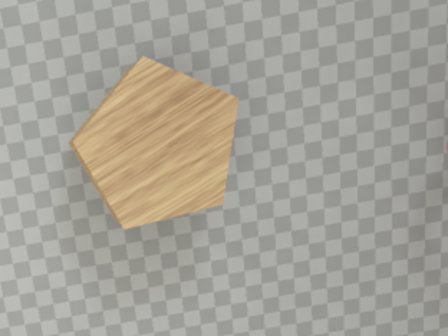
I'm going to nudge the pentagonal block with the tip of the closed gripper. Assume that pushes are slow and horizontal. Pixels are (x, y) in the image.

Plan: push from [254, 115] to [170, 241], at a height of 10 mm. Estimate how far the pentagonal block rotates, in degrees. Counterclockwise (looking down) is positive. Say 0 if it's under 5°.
-20

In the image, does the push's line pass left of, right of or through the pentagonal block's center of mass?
Right of it
